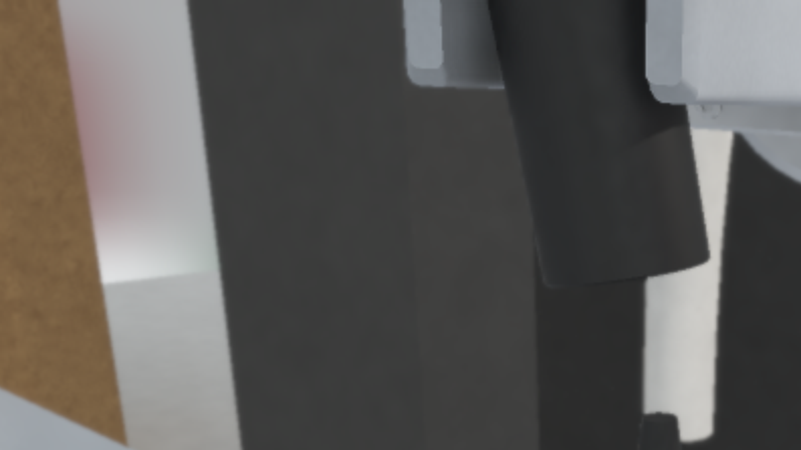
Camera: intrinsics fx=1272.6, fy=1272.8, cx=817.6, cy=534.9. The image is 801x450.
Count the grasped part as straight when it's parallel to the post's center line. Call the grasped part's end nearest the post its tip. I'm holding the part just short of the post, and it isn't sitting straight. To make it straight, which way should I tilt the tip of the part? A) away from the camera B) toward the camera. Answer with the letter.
A

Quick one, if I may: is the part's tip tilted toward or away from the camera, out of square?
Toward

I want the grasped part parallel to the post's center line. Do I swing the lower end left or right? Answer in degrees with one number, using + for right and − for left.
-10

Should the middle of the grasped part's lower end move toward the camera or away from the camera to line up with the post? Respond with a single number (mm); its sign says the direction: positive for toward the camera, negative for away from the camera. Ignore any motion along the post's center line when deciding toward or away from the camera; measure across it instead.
-0.6

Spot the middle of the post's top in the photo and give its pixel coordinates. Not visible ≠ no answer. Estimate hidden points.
(660, 417)

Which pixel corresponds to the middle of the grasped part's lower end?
(628, 272)

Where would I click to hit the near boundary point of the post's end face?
(660, 422)

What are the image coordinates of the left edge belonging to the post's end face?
(642, 416)

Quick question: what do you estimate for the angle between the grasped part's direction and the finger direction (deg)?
90°

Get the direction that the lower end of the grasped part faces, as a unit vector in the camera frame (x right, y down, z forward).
[0.13, 0.94, 0.32]

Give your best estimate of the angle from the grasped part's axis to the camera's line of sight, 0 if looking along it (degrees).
84°

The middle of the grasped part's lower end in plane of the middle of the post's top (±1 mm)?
No

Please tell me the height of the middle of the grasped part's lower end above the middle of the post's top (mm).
15.9 mm

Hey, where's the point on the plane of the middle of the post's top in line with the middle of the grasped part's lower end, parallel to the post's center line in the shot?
(628, 418)

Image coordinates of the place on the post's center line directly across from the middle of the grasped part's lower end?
(661, 272)

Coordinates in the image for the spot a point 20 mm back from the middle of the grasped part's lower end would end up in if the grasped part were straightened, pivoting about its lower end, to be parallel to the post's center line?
(628, 69)

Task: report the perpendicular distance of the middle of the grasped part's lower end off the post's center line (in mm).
3.5 mm
